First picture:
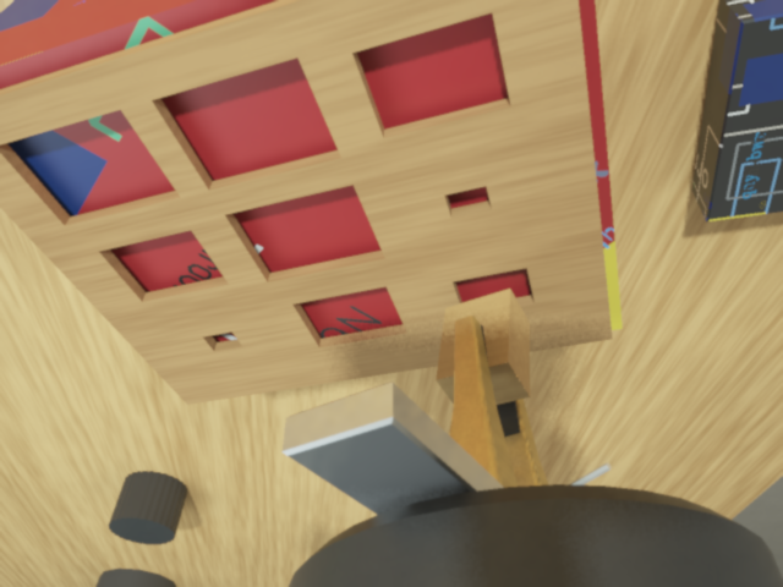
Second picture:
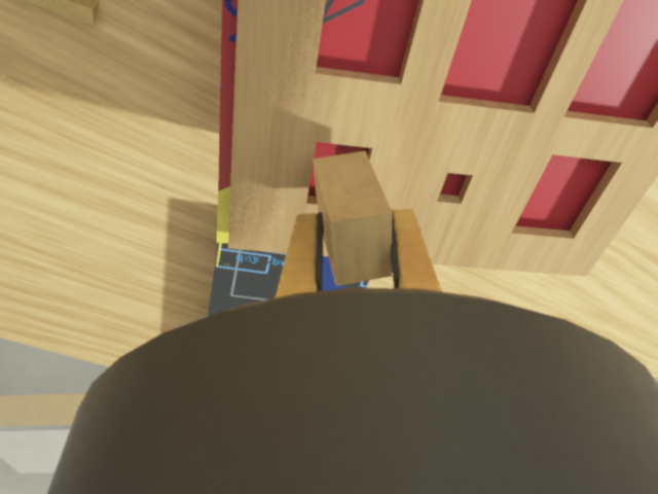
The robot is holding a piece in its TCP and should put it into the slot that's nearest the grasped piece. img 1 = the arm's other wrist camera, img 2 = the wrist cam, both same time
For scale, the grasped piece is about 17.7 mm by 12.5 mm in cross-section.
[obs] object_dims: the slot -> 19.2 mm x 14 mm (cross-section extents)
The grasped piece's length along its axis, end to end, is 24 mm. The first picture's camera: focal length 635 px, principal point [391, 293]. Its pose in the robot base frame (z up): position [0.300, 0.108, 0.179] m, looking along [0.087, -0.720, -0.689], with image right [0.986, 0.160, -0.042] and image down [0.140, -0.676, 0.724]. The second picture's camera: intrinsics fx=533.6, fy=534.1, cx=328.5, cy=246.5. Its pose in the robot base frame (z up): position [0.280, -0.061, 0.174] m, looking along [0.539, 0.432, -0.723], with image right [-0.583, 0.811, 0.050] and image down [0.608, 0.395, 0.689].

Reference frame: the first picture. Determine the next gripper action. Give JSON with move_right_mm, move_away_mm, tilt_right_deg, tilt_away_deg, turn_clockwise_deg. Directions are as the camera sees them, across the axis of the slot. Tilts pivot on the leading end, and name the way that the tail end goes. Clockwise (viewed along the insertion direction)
{"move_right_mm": 2.2, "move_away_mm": -0.4, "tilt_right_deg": 6, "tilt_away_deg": 5, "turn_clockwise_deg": 13}
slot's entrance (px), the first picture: [494, 293]
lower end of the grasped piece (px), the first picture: [487, 315]
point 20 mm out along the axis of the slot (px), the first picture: [499, 353]
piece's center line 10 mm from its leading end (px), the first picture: [485, 343]
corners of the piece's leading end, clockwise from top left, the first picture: [445, 308], [510, 288], [529, 322], [466, 339]
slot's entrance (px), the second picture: [338, 176]
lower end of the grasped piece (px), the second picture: [341, 186]
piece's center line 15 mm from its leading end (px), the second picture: [353, 223]
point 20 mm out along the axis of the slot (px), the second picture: [343, 229]
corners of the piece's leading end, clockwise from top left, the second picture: [312, 159], [365, 151], [367, 212], [319, 219]
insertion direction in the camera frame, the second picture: [-0.05, -0.69, 0.72]
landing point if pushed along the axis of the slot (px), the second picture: [339, 169]
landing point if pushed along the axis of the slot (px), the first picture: [485, 295]
